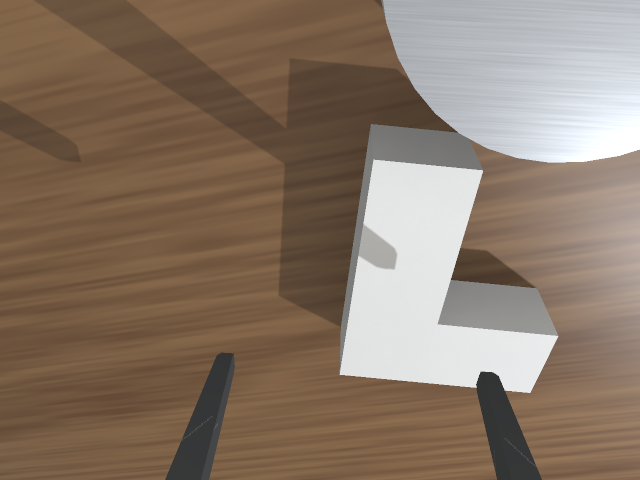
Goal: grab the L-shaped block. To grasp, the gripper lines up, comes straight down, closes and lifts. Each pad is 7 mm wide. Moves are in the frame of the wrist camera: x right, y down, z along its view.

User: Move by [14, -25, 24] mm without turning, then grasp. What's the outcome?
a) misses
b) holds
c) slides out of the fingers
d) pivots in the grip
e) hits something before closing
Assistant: b

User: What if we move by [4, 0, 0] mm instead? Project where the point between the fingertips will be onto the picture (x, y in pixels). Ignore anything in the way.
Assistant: [371, 369]

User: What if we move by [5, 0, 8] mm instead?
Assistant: [371, 362]

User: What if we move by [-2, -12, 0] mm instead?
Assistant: [349, 325]

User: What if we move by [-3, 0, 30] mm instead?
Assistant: [341, 346]
